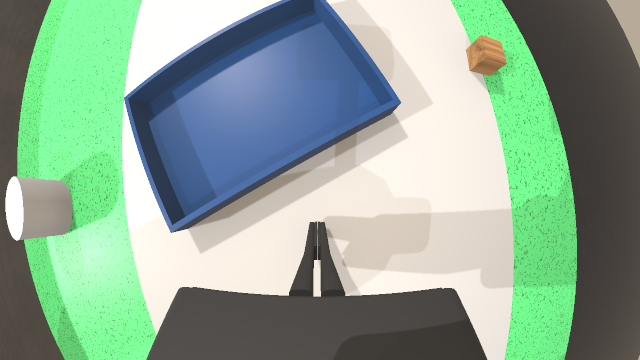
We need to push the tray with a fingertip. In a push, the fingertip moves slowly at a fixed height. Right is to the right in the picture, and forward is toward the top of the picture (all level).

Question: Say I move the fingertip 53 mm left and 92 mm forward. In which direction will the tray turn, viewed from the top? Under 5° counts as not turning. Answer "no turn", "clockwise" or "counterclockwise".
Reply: no turn
